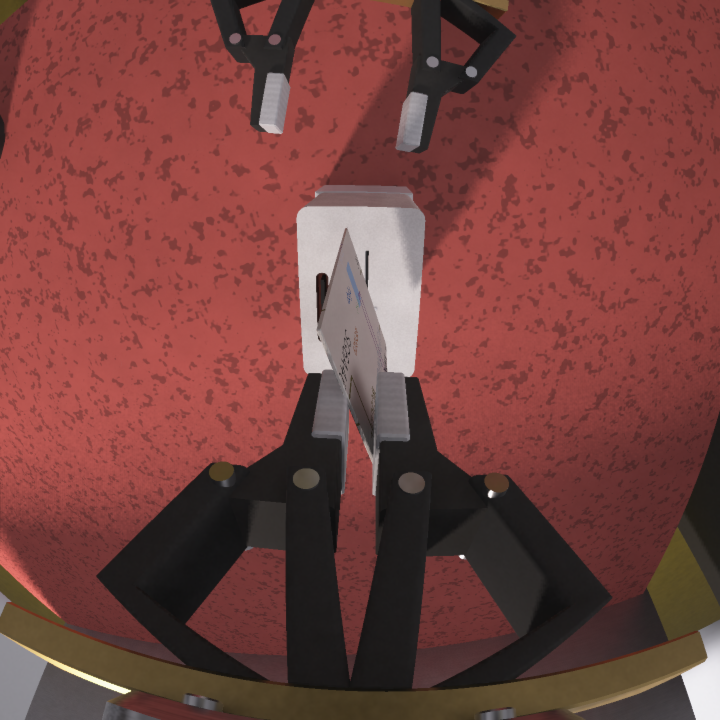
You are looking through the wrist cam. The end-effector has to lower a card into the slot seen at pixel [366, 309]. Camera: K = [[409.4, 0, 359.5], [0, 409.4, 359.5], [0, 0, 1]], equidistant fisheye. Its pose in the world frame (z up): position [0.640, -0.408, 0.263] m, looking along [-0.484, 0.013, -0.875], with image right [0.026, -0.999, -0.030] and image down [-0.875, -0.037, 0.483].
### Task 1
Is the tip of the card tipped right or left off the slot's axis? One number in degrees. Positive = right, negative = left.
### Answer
0

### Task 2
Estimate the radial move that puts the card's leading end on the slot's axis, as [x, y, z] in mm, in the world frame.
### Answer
[-14.1, 0.1, 0.0]

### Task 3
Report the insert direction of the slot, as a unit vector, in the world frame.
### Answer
[0.00, 0.00, -1.00]

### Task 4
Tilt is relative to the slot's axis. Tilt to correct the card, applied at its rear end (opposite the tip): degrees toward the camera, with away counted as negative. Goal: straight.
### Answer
3°

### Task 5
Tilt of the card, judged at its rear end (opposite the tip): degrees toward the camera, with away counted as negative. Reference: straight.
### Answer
-3°

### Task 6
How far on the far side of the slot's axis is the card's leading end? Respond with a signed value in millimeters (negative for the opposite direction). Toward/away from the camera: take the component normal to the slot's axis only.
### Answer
-14

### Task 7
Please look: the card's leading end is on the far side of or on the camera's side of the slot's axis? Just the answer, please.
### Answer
Camera's side

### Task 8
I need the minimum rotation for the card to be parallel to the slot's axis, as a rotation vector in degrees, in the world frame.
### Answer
[0, 3, 0]

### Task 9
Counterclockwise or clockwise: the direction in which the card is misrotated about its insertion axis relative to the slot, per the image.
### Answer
counterclockwise

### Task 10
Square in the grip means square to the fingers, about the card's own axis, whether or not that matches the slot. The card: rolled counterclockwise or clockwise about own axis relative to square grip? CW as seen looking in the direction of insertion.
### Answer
Counterclockwise
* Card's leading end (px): [366, 289]
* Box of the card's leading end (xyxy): [346, 230, 385, 342]
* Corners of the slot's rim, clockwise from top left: [365, 253], [368, 253], [366, 360], [363, 360]
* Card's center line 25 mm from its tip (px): [365, 315]
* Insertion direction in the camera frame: [0.03, -0.48, 0.88]
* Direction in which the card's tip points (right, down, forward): [0.03, -0.52, 0.85]
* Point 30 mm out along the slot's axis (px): [364, 338]
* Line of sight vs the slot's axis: 22 degrees
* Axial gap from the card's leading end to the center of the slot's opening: 13 mm
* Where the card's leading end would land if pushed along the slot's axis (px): [367, 279]
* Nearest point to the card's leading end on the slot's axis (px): [365, 321]
